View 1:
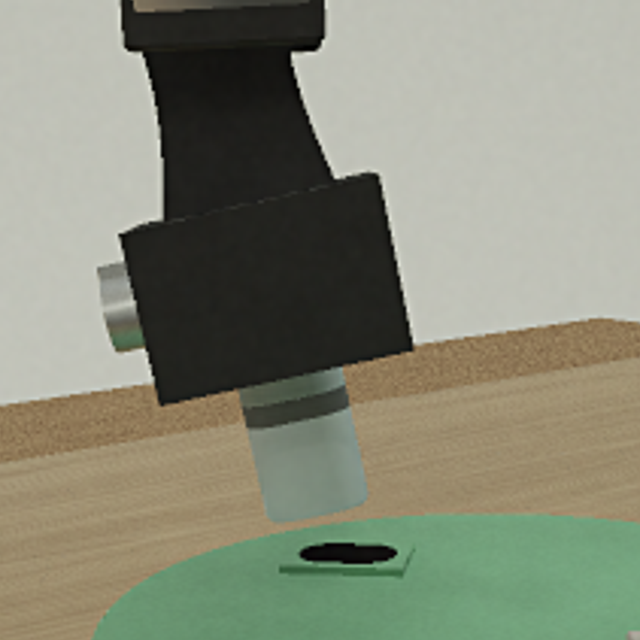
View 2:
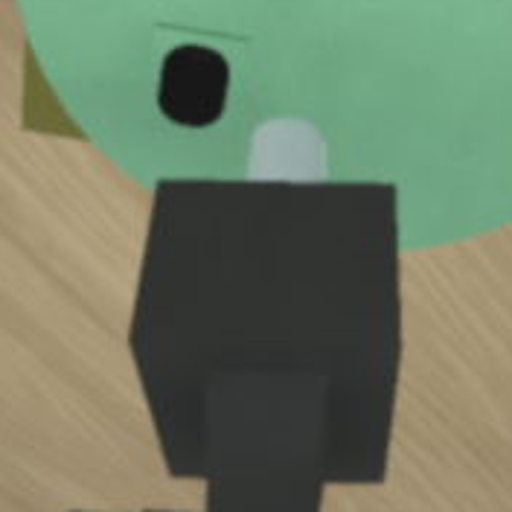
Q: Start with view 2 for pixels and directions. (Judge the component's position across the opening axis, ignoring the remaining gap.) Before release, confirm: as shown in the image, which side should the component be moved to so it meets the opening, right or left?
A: Left
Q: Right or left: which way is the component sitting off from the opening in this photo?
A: right
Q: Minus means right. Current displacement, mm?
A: -15 mm
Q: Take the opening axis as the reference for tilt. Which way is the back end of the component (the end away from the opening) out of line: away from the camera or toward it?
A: Away from the camera
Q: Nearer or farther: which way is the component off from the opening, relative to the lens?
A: Farther
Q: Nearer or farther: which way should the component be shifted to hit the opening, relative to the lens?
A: Nearer
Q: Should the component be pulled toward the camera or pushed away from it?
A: pulled
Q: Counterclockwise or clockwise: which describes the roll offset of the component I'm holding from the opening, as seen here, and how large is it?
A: Counterclockwise, 11.6°.
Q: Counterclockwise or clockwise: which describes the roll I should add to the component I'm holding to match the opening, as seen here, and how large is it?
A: Clockwise, 11.6°.
